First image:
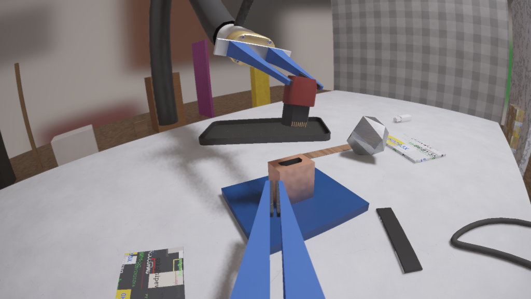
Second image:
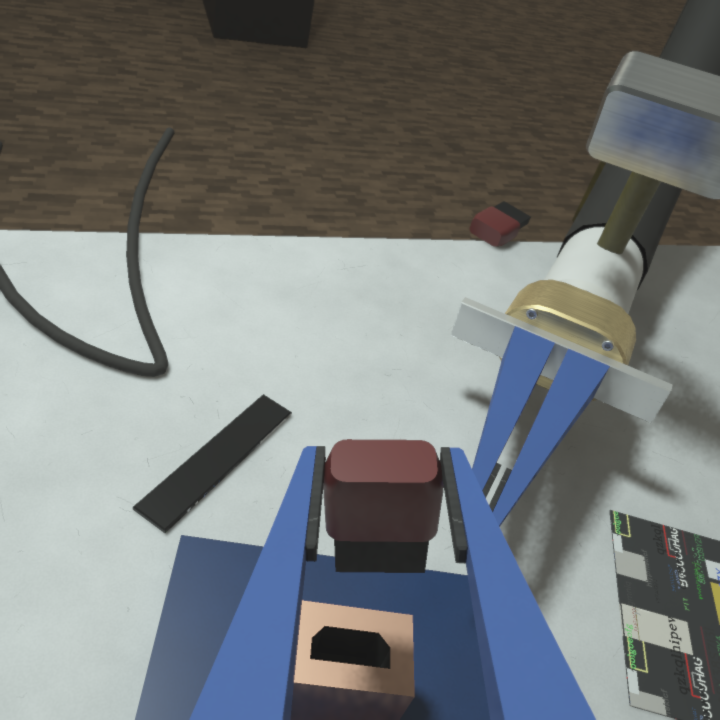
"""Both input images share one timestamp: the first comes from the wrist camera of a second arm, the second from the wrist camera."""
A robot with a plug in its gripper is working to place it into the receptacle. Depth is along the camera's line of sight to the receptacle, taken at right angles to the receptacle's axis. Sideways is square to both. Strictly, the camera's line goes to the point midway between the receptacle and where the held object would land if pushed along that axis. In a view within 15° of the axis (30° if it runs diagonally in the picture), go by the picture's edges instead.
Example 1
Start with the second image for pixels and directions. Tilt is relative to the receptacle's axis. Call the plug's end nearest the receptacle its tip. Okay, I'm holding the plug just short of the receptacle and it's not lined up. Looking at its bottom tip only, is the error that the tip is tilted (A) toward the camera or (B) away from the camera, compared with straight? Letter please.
B

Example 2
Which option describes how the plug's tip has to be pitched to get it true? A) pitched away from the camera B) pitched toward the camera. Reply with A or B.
B

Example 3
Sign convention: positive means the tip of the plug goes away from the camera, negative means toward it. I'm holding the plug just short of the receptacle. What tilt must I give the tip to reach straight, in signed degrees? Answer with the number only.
-6

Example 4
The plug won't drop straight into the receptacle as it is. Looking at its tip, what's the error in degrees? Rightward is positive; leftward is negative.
+10°

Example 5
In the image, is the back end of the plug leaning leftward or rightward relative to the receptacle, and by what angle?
Leftward, 10°

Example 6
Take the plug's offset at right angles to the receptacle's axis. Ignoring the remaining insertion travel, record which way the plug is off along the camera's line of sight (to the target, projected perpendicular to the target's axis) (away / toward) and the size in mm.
Away, 7.0 mm

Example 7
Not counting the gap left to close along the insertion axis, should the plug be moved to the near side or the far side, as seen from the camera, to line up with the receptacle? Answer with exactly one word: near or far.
near
